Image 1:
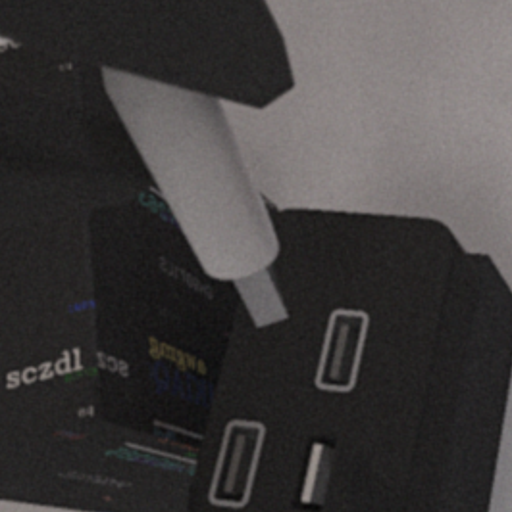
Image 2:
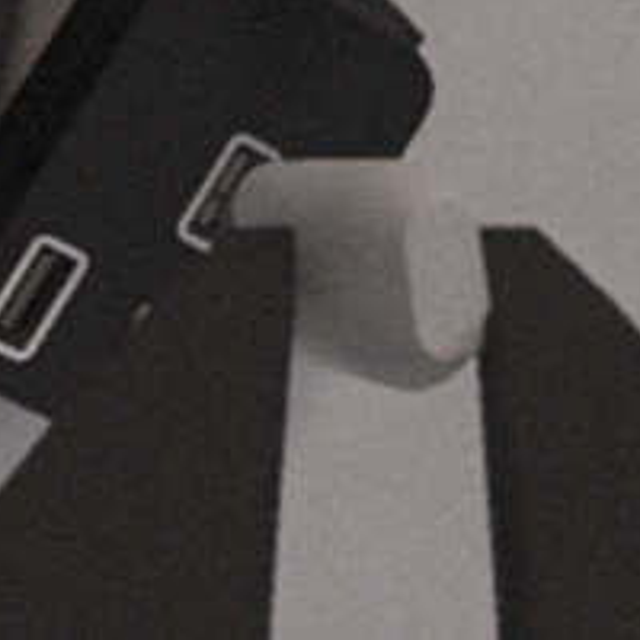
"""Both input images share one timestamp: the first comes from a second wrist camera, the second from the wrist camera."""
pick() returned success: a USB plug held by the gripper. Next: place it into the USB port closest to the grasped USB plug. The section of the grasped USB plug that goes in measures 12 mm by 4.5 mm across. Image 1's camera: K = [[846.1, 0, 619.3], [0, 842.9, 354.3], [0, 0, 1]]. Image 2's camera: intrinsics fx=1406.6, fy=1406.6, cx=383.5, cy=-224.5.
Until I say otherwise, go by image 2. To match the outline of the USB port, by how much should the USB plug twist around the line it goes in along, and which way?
Clockwise, 34.6°.

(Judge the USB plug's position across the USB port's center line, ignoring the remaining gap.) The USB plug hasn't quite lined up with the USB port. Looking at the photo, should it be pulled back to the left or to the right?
It should be pulled back to the right.

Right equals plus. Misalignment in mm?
-0.7 mm

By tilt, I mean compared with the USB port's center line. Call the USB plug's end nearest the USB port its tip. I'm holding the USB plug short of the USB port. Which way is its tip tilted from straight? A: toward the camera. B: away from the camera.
B

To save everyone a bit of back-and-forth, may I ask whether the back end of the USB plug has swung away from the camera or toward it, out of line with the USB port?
Toward

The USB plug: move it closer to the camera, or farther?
Farther

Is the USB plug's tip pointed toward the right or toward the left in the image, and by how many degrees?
Toward the left, 18.6°
